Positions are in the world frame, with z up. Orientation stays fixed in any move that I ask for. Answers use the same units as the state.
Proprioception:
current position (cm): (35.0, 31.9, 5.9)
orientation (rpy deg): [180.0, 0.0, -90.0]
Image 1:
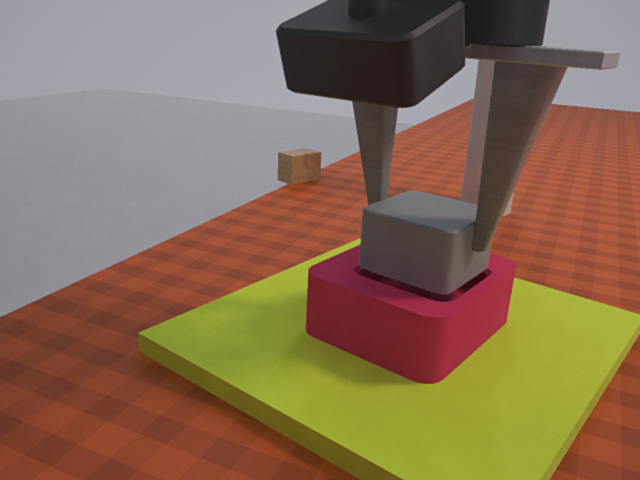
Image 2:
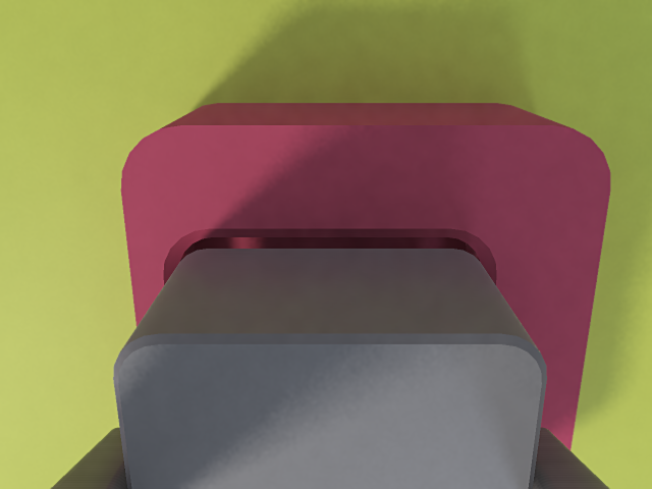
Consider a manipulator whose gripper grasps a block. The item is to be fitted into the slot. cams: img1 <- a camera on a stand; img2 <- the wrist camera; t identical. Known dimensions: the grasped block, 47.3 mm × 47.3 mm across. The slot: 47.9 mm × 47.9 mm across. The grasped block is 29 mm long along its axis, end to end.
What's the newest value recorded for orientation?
[180.0, 0.0, -90.0]
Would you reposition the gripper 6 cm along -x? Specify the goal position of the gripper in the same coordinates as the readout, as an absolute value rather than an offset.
(29.0, 31.9, 5.9)
